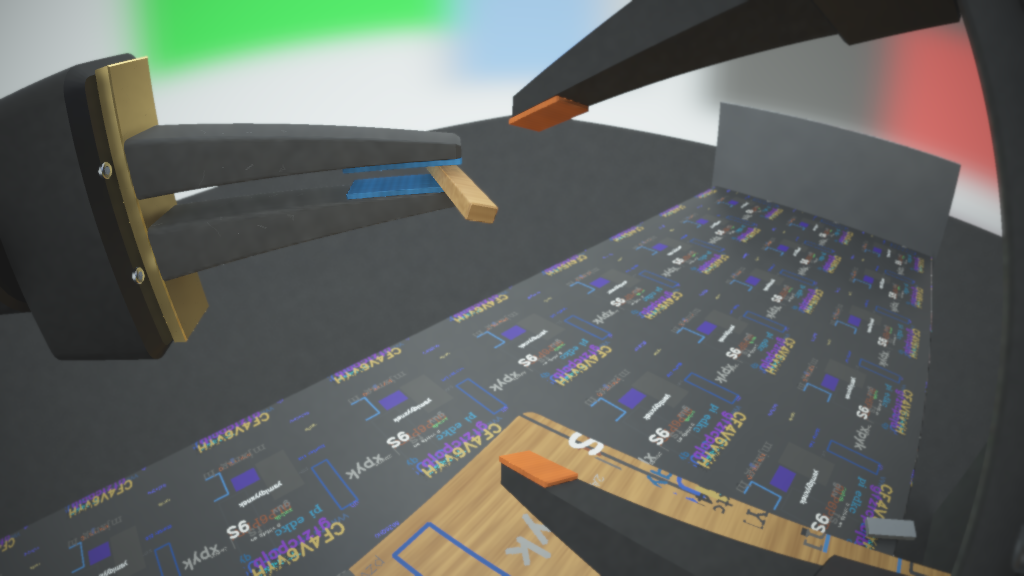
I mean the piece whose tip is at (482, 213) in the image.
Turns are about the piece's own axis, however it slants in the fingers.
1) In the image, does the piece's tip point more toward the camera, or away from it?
Toward
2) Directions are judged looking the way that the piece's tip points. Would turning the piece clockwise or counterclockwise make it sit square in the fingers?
Clockwise
